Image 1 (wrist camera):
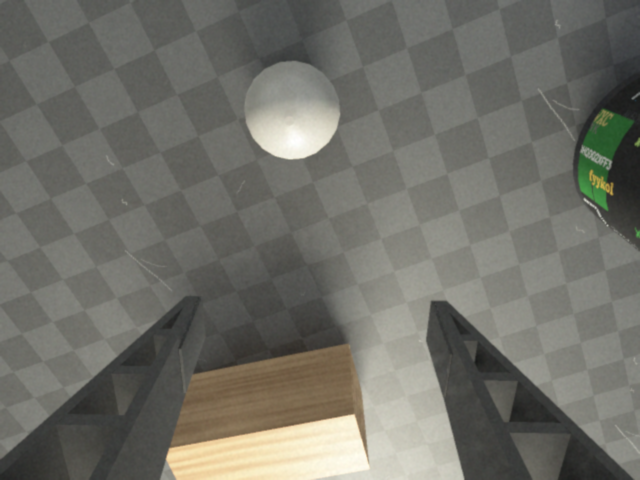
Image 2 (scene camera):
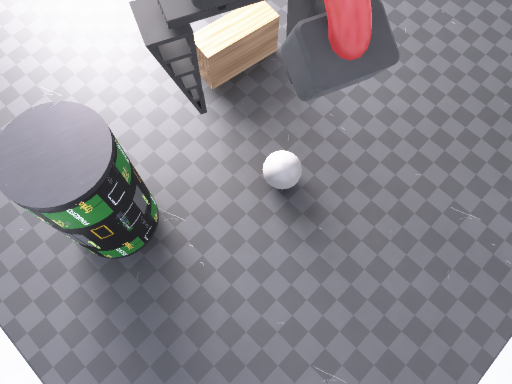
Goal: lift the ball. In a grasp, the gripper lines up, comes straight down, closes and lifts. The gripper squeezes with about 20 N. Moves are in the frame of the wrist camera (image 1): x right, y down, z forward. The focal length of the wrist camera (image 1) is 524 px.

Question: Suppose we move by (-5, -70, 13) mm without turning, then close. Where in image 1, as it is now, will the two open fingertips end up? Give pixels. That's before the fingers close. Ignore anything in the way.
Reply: (197, 98) and (404, 103)

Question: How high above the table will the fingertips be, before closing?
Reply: 18 mm

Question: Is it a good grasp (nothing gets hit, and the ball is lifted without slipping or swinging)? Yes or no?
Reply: Yes

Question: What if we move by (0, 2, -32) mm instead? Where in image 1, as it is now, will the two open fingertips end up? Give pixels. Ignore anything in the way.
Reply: (175, 342) and (454, 347)

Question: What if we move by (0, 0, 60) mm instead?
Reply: (235, 295) and (398, 298)

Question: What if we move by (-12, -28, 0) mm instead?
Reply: (164, 224) and (388, 228)

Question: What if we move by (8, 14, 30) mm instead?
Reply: (245, 341) and (434, 345)

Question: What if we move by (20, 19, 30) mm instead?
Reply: (277, 357) and (466, 361)

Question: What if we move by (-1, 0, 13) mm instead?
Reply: (209, 310) and (416, 314)

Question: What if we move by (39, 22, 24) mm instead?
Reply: (328, 369) and (522, 373)
